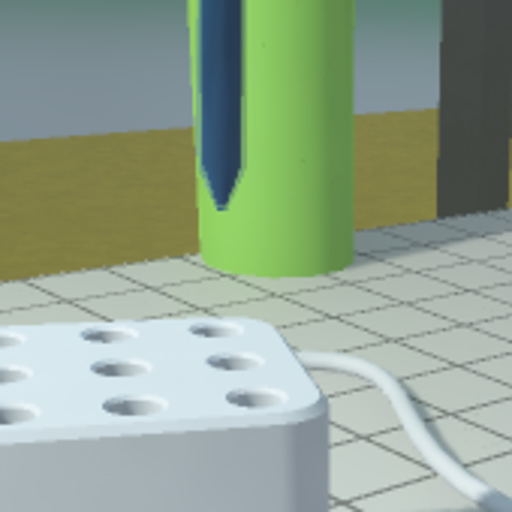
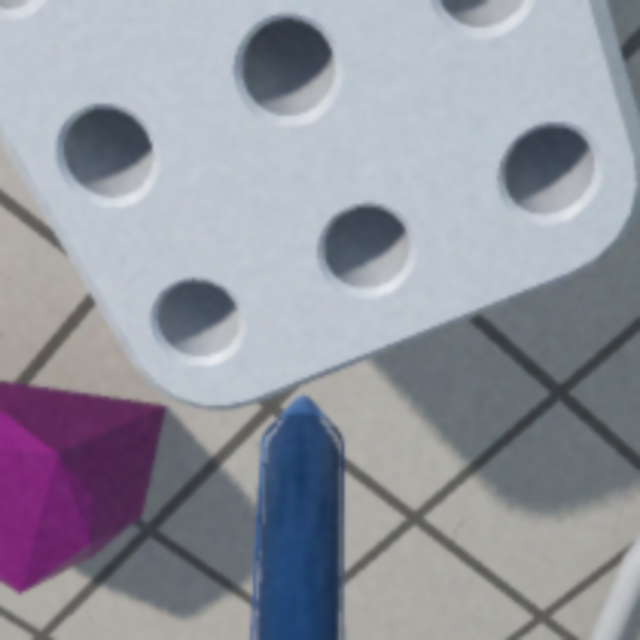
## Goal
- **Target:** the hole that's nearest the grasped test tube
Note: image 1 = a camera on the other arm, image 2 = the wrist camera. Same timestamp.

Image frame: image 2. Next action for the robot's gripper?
Swing the grasped test tube's back end 2.3° closer to the camera, pivoting on its tip. Shift the grasped test tube 7.4 mm right. Then slide it straight in.
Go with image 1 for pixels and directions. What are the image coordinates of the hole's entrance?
(235, 361)
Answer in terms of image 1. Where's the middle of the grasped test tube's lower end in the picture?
(221, 209)
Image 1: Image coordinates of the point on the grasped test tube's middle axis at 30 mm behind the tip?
(221, 47)
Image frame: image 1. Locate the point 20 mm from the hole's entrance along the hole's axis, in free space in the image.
(231, 267)
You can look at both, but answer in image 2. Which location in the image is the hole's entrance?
(366, 251)
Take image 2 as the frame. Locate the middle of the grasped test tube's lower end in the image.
(303, 404)
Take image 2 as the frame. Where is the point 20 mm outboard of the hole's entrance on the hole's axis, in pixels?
(370, 337)
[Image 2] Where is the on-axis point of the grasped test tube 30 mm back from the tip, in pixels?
(298, 588)
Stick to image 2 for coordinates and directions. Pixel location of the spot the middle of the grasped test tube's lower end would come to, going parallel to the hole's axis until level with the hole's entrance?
(306, 254)
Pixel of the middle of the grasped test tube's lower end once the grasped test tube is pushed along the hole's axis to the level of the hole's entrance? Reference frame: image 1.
(228, 372)
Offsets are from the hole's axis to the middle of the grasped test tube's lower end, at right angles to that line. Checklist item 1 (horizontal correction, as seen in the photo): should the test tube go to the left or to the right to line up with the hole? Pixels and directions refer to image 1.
Right
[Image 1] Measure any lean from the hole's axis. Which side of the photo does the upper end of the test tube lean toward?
The right.
